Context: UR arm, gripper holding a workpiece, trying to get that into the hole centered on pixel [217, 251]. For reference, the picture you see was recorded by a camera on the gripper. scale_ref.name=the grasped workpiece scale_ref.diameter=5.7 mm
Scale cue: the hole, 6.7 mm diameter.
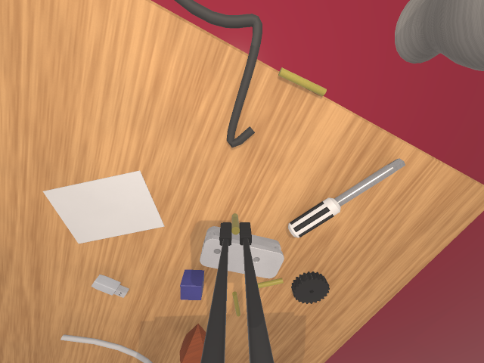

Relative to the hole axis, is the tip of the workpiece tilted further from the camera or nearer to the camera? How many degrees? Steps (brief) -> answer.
If it were straight, the workpiece would be seen about 33° from end-on
It's seen about 14° from end-on
Its back end leans 33 - 14 = 19° nearer to the camera, so its tip points further from the camera
=> further, 19 degrees

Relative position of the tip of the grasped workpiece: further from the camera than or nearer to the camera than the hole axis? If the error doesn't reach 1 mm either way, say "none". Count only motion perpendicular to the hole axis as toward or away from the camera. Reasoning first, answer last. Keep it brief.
Tip at (234,216), hole at (217,251)
Gap along the axis ≈ 1.1 mm
Pushed straight in, it lands at (234,215)
Its miss has a component of 36.4 px nearer to the camera
Scale that way ≈ 0.87 px/mm
Offset = 36.4 / 0.87 = 41.8 mm
=> nearer

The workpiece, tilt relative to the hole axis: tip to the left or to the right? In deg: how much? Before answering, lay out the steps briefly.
Tip at (234,216)
30 mm back along its center line: (235,226)
If it were straight, that would be at (235,238)
The difference has a component of 0.6 px to the left
At about 1.35 px/mm, that's 0.6 / 1.35 = 0.4 mm
Its back end leans asin(0.4 / 30) = 1° that way, so its tip points to the right
=> right, 1 degree
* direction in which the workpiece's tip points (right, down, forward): [-0.05, -0.06, 1.00]
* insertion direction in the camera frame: [-0.04, -0.38, 0.93]
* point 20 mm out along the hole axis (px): (215,268)
